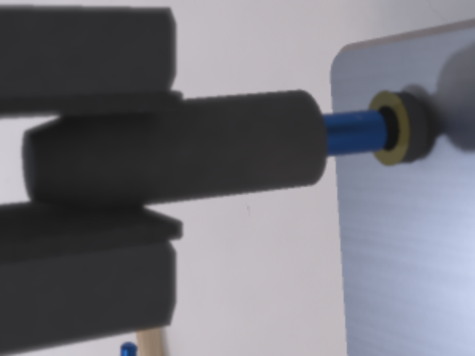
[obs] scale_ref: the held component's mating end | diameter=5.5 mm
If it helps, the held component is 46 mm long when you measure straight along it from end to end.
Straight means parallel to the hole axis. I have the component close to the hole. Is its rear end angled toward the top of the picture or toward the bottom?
Bottom
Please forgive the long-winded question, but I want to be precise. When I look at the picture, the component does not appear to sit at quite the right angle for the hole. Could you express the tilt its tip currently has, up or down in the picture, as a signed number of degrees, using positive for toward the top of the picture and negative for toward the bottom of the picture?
+3°
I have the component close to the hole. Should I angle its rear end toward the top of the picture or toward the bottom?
Top
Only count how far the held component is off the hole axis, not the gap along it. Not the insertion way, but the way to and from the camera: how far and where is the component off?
0.9 mm too close to the camera
